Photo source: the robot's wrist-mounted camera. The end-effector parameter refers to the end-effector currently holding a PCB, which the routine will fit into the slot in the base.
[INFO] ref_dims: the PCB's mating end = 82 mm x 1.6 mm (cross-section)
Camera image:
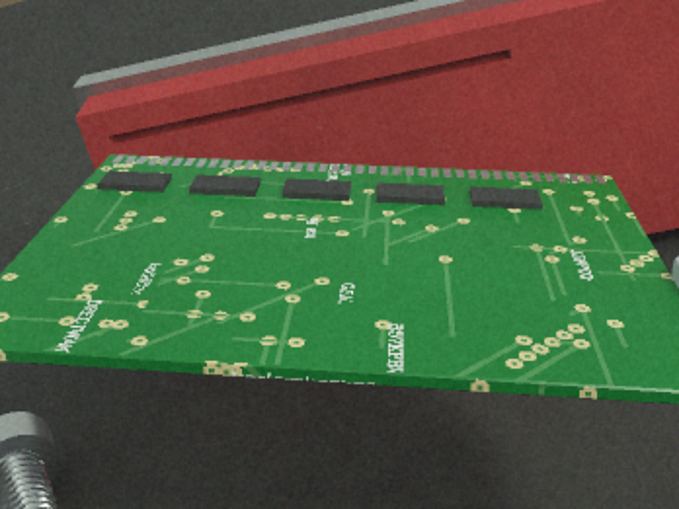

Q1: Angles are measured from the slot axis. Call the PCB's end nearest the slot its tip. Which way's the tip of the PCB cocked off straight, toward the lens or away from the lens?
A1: Away

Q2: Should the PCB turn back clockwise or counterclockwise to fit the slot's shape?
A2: counterclockwise

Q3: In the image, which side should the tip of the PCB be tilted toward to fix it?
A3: Left

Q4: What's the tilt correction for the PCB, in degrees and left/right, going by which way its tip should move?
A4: 4° left

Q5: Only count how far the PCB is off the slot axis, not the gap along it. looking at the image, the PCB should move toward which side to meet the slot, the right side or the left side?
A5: the left side

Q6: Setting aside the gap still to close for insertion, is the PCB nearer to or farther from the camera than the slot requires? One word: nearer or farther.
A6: nearer
